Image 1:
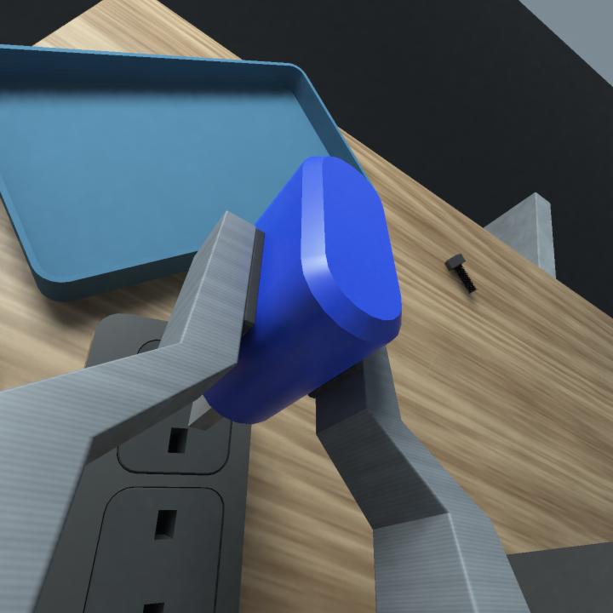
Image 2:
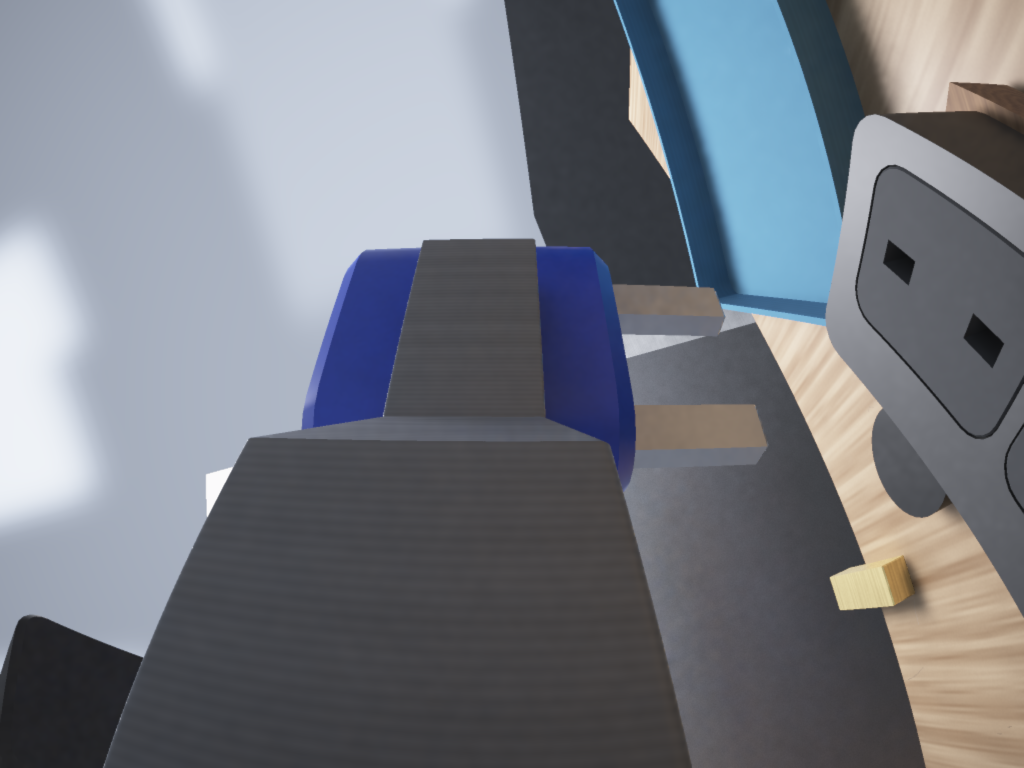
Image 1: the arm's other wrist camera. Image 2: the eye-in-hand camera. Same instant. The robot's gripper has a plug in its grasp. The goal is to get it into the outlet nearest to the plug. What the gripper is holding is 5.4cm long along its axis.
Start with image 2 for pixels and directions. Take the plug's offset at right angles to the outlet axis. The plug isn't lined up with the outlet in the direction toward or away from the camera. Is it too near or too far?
Too far
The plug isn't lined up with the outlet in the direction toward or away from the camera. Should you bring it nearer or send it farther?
Nearer
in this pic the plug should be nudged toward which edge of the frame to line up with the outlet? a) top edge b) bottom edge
a
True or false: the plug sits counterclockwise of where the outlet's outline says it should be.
False.
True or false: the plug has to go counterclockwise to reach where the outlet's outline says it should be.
True.
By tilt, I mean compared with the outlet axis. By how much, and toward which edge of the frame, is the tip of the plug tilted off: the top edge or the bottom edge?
15.5° toward the bottom edge
